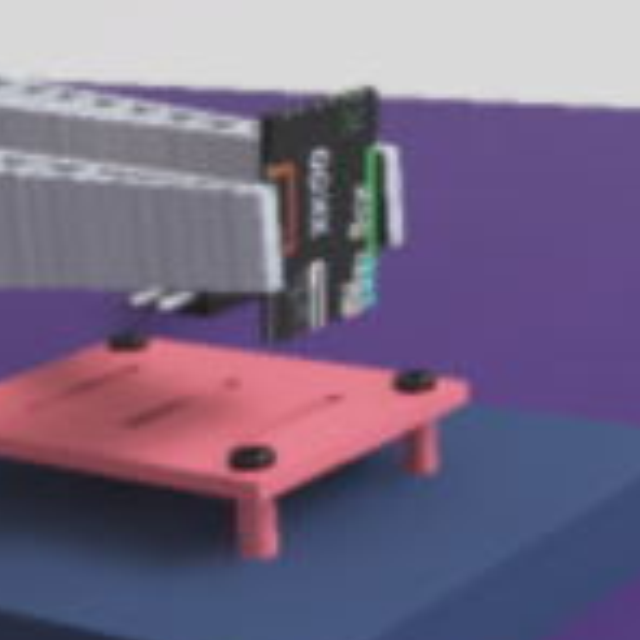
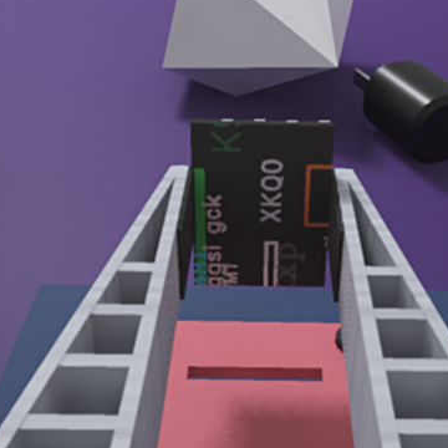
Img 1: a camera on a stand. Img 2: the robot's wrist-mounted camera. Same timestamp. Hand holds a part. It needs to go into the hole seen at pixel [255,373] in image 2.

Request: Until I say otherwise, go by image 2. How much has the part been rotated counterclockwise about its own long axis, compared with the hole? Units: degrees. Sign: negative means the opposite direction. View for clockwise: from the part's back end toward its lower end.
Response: 0
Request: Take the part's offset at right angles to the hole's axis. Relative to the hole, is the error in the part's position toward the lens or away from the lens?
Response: Away from the lens
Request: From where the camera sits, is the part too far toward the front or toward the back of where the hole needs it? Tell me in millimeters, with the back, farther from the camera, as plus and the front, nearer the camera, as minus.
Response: +7.6 mm
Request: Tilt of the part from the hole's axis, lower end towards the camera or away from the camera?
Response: towards
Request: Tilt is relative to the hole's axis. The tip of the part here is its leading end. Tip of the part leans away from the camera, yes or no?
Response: No
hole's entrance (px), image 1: (286, 418)
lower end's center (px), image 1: (319, 323)
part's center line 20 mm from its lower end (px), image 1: (320, 186)
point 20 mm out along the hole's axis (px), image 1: (276, 285)
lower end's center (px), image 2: (259, 283)
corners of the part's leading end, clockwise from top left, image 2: (195, 279), (323, 281), (324, 287), (194, 285)
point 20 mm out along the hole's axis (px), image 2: (256, 289)
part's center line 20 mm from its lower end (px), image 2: (261, 186)
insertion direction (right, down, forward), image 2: [-0.02, 0.87, 0.49]
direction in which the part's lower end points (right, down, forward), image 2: [-0.02, 0.91, 0.41]
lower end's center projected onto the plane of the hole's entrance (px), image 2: (258, 344)
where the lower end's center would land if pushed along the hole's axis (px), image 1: (326, 426)
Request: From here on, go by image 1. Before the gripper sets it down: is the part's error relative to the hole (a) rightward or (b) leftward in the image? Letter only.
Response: a
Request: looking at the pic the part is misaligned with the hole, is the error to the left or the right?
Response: to the right
